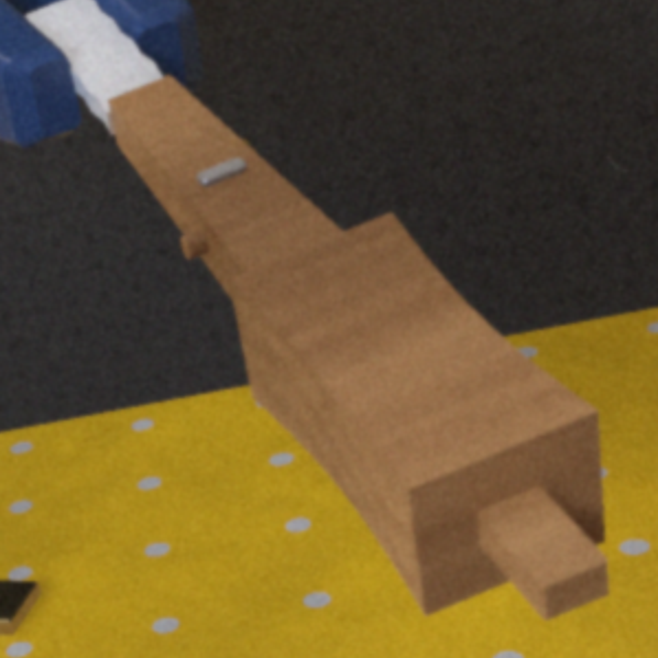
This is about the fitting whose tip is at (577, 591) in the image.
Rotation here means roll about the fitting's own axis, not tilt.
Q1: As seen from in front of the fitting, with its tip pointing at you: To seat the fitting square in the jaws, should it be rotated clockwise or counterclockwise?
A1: clockwise
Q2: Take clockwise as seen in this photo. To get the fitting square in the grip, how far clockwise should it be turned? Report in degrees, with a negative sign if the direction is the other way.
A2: 5
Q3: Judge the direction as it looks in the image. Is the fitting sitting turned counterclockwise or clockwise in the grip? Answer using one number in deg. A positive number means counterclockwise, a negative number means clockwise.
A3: 5
